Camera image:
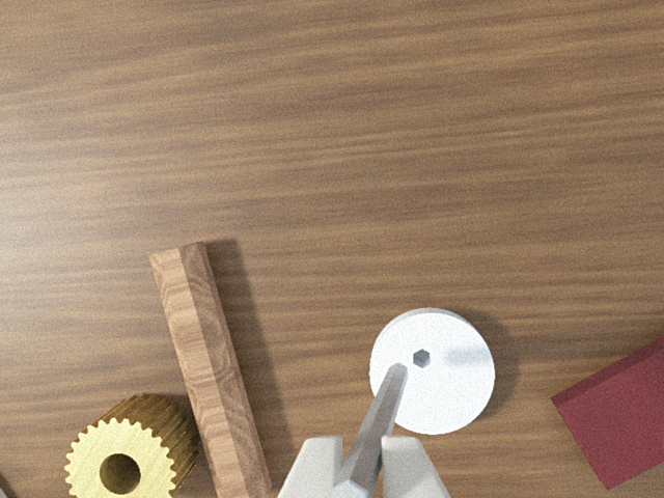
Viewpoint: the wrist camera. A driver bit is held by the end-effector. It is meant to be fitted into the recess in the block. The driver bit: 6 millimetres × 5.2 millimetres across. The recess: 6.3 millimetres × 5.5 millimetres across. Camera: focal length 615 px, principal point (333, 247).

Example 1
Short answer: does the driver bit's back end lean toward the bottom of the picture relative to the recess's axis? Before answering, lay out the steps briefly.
Tip at (398, 372)
50 mm back along its center line: (377, 428)
If it were straight, that would be at (404, 444)
The difference has a component of 14.8 px toward the top of the picture
At about 5.0 px/mm, that's 14.8 / 5.0 = 3.0 mm
Its back end leans asin(3.0 / 50) = 3° that way, so its tip points toward the bottom of the picture
=> no
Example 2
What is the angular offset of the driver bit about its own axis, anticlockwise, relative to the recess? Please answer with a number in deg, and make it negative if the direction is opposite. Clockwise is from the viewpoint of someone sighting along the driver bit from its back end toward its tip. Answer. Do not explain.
0
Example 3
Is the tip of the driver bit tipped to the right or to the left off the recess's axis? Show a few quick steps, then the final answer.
Tip at (398, 372)
50 mm back along its center line: (377, 428)
If it were straight, that would be at (404, 444)
The difference has a component of 27.4 px to the left
At about 5.16 px/mm, that's 27.4 / 5.16 = 5.3 mm
Its back end leans asin(5.3 / 50) = 6° that way, so its tip points to the right
=> right
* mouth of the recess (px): (422, 358)
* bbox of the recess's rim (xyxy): [412, 348, 431, 368]
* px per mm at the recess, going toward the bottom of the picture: 3.3
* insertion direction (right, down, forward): [0.08, -0.08, 0.99]
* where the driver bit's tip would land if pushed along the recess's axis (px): (397, 356)
